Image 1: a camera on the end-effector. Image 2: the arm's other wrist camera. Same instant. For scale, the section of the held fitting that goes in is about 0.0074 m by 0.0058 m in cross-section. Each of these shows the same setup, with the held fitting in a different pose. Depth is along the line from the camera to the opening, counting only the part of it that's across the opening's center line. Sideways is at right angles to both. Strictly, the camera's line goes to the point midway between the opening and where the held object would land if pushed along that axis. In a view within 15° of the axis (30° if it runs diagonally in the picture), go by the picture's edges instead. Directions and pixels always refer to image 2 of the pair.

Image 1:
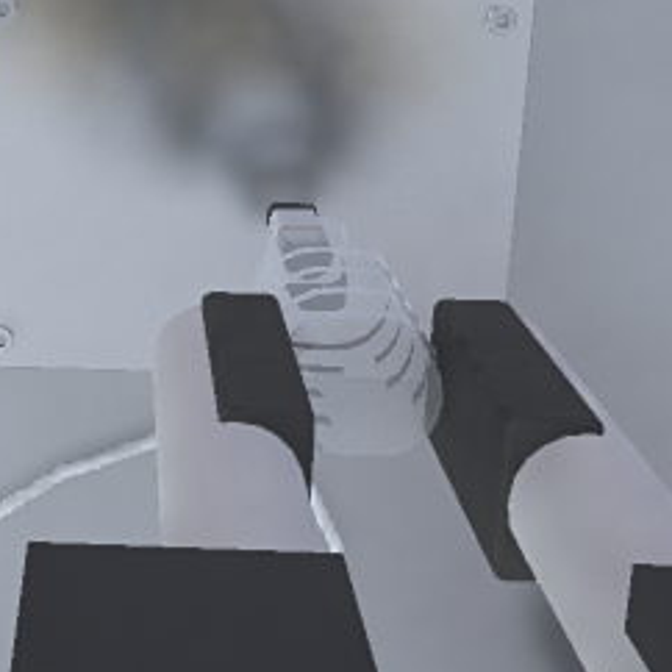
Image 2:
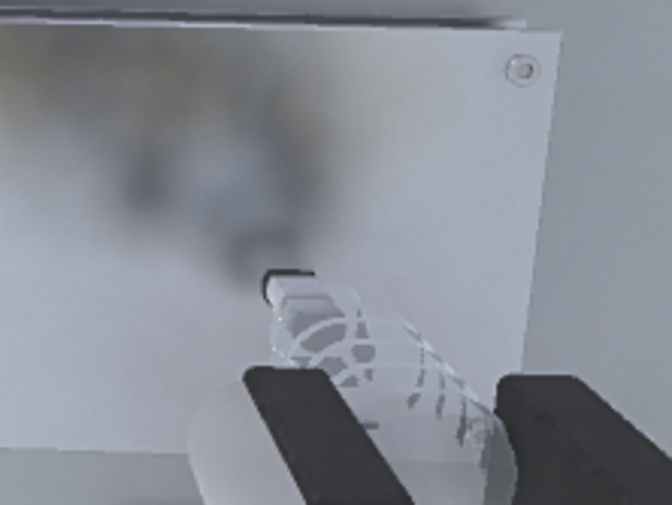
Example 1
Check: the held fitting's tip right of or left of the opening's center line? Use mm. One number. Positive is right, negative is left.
0.0
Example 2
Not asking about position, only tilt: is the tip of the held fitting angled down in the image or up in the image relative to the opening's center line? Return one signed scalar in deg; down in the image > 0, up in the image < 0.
0
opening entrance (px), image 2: [289, 285]
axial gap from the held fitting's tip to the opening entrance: 1.8 mm

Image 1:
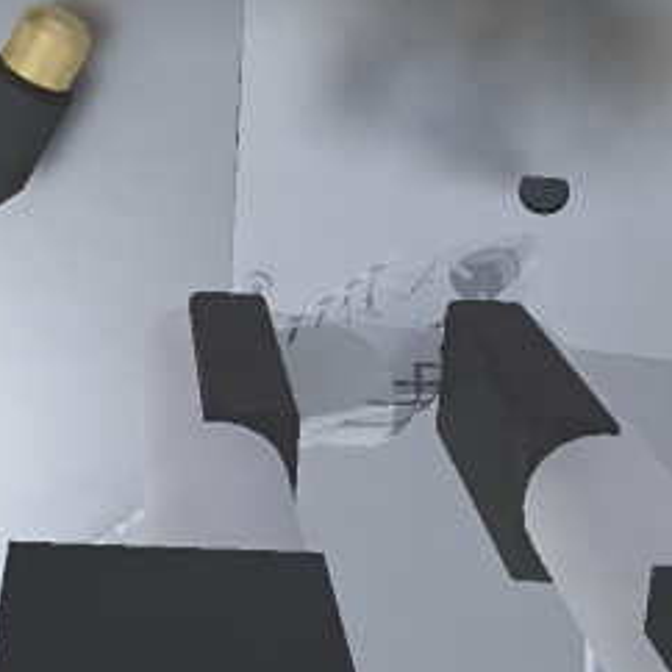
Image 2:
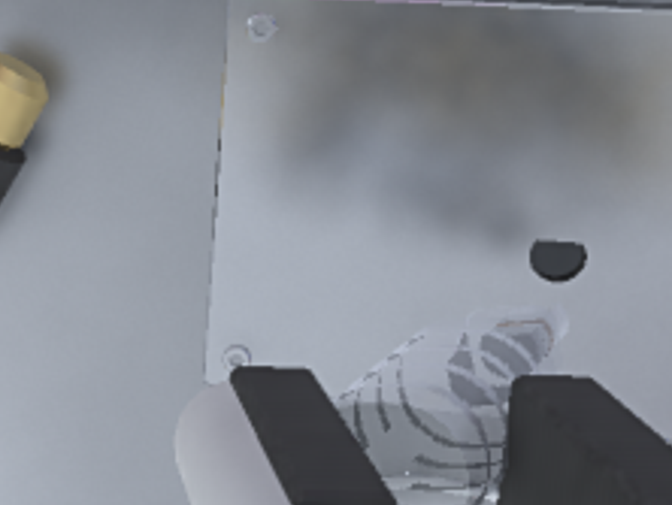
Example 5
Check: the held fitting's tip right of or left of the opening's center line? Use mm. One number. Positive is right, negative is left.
-5.7
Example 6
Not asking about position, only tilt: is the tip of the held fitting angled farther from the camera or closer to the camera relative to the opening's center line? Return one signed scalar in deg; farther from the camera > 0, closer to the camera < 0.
10
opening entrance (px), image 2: [557, 257]
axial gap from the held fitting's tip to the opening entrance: 25.3 mm

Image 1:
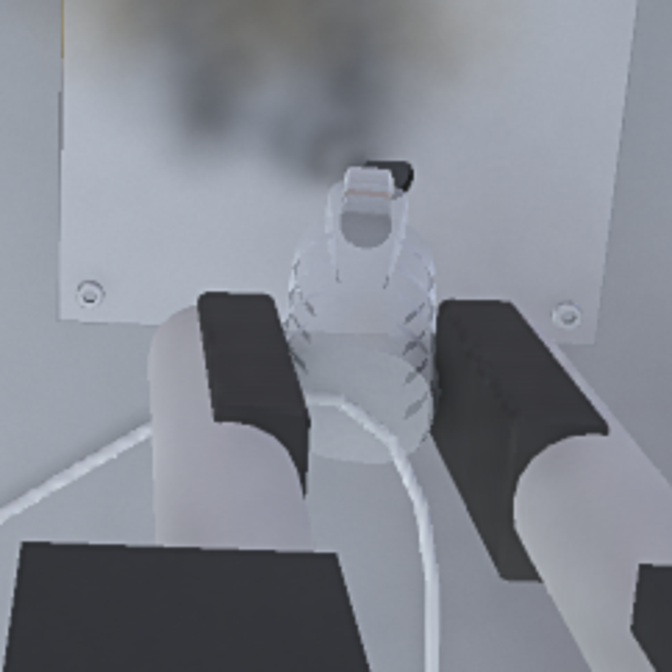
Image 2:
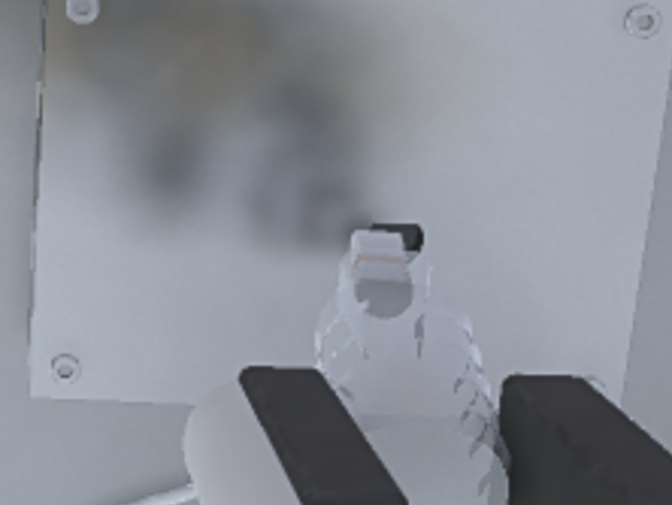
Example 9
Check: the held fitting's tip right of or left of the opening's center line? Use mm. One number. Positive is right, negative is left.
-3.4
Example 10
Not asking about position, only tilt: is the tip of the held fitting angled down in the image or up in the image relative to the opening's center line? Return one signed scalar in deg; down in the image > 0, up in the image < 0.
-6
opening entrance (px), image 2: [395, 240]
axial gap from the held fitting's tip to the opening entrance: 2.8 mm

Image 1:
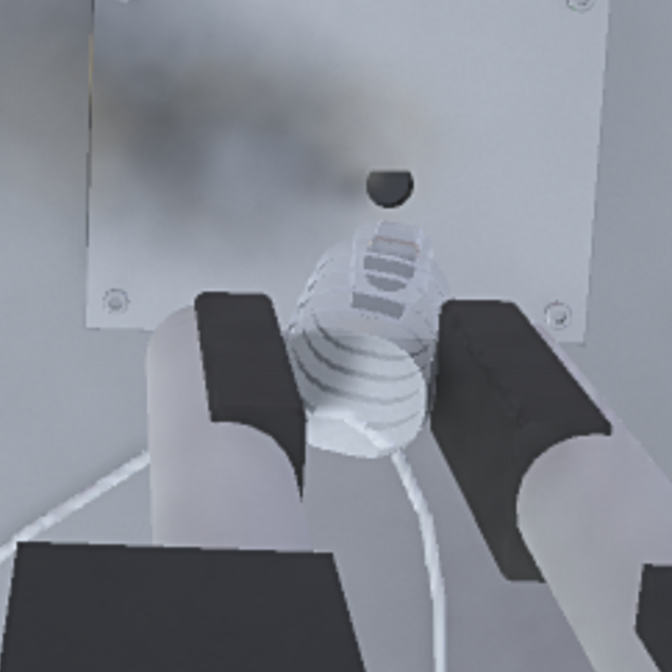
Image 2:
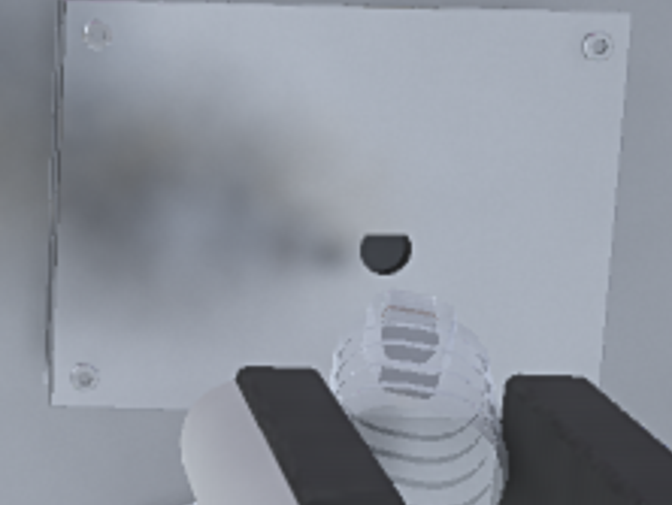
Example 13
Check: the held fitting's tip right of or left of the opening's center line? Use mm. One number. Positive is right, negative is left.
-2.6
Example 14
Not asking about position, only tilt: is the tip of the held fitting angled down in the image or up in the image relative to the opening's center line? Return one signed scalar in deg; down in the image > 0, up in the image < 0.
-4
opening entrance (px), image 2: [385, 249]
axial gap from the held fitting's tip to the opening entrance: 21.4 mm

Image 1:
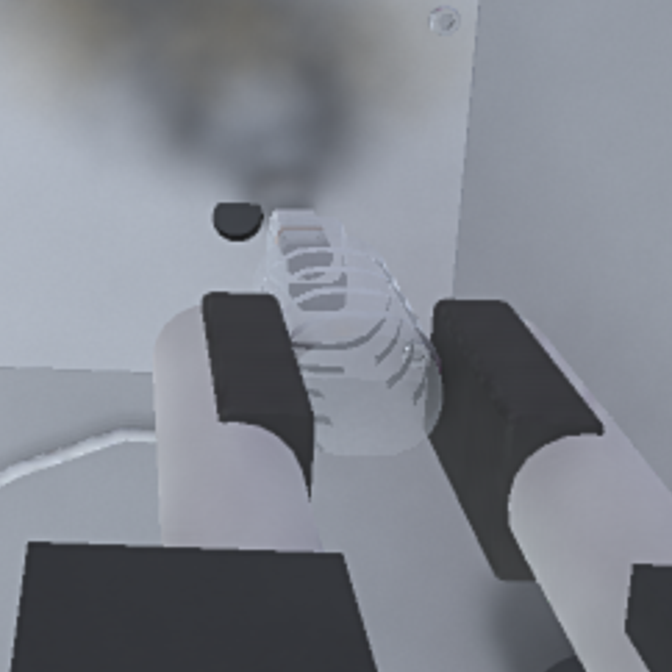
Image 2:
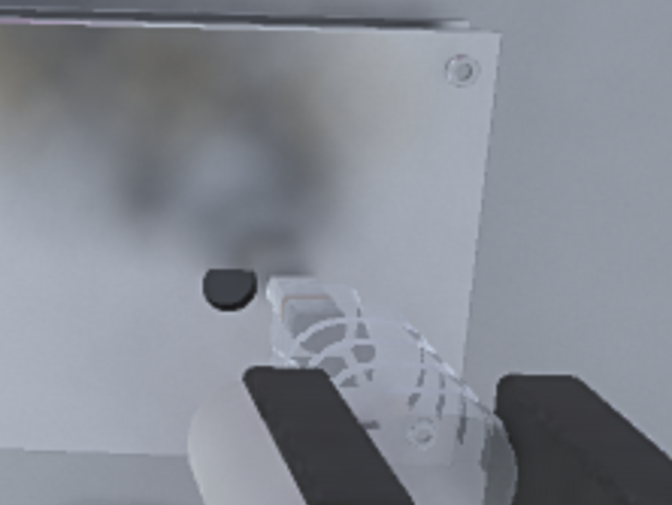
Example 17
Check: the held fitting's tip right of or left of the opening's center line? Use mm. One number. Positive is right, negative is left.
8.8
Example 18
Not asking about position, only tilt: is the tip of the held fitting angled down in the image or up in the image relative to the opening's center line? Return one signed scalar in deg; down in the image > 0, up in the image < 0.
0
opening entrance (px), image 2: [230, 285]
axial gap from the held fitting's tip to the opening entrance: 1.4 mm

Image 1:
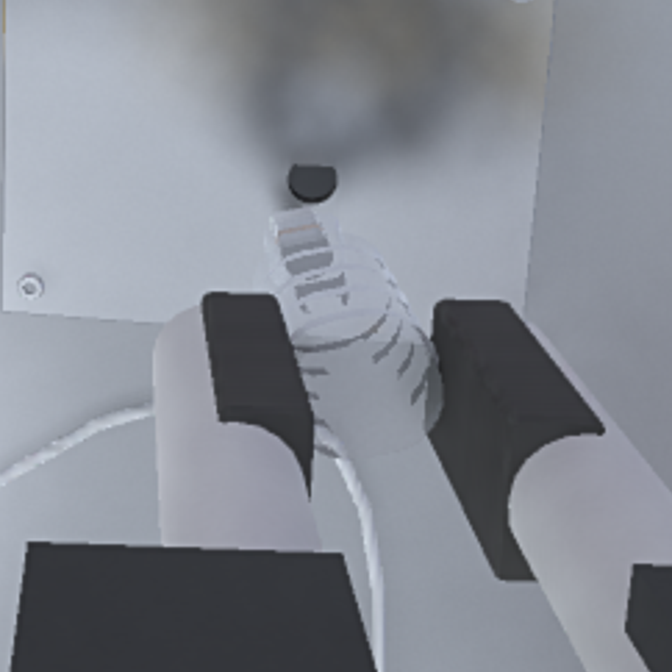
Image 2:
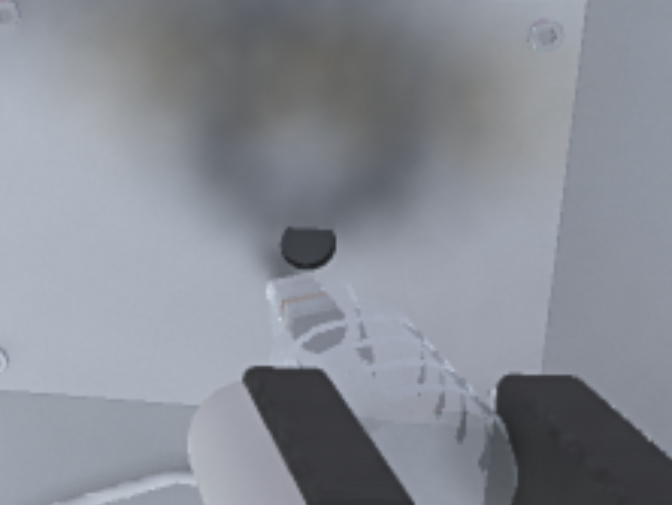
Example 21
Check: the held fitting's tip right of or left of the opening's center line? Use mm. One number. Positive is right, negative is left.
-4.3
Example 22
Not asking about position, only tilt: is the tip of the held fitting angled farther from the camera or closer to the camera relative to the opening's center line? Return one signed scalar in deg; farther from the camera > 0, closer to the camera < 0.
-3
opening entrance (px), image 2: [308, 244]
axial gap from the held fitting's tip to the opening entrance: 8.4 mm
